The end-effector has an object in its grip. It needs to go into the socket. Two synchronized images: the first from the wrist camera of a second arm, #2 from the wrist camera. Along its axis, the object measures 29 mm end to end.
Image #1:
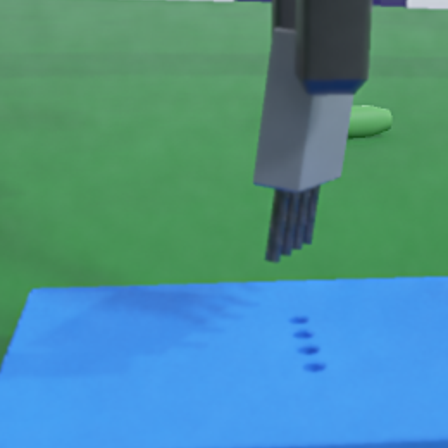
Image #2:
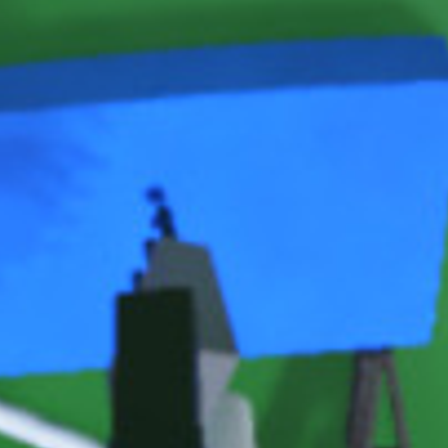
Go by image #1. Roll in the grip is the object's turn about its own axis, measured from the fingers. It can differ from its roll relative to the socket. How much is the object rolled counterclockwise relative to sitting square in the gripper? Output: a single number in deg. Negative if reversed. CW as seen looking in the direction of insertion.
-24.9
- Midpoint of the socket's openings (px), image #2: [160, 238]
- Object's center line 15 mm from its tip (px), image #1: [305, 142]
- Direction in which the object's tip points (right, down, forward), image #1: [-0.13, 0.95, 0.27]
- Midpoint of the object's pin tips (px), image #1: [289, 251]
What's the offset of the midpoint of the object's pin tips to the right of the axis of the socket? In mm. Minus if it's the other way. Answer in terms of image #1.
-2.4
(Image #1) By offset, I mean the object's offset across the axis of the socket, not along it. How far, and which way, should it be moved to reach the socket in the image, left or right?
2.4 mm right
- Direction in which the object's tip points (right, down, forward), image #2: [-0.17, -0.70, 0.70]
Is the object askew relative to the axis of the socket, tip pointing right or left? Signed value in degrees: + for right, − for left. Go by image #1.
-7.2
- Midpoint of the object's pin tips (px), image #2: [143, 260]
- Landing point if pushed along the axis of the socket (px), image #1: [288, 322]
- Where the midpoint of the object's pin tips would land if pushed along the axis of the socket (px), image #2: [144, 203]
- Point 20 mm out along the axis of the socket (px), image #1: [308, 198]
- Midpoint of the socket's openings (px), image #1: [304, 341]
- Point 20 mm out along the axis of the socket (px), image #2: [161, 349]
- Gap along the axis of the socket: 10.7 mm
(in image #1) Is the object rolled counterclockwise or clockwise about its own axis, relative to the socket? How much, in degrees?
24.8° clockwise
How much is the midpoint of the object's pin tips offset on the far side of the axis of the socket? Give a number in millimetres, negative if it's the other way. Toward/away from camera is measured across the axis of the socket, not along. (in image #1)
6.3
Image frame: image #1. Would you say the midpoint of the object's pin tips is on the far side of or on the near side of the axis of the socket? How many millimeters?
6.3 mm to the far side
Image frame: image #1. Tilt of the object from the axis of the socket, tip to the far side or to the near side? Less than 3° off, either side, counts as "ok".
Near side
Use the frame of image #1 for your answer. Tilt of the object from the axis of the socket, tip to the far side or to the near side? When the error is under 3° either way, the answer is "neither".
Near side
